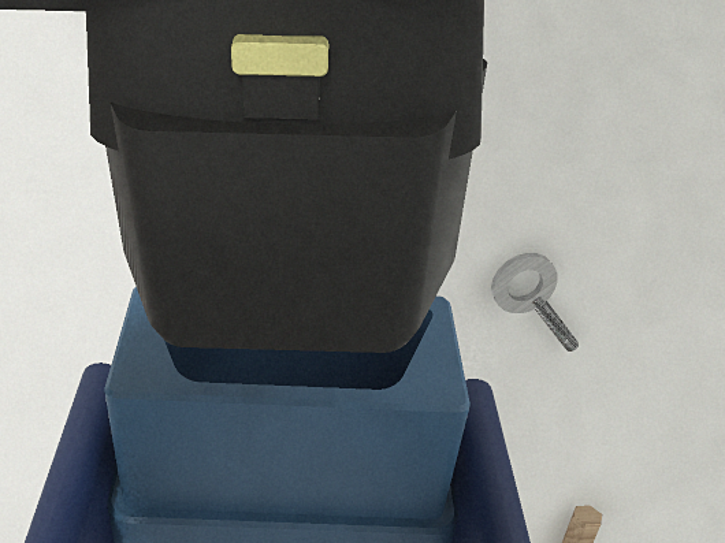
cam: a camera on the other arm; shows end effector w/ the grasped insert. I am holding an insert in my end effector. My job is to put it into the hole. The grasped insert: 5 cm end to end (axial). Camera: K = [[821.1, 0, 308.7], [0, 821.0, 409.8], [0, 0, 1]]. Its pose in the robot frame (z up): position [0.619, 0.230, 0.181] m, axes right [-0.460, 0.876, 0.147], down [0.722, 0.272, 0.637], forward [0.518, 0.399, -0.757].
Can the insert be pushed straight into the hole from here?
No. Move the insert 7 mm away from the camera. Then slide it straight in.
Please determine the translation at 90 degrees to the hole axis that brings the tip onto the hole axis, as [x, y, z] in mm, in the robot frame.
[-1.0, 1.1, -6.5]
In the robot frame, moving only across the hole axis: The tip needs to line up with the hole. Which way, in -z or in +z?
-z
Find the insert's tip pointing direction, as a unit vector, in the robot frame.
[0.88, 0.46, -0.08]
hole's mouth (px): [290, 339]
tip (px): [286, 300]
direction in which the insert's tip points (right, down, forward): [-0.01, 0.71, 0.71]
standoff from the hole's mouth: 9 mm
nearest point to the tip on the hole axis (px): [294, 253]
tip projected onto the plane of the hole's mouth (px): [283, 389]
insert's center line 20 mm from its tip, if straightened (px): [296, 29]
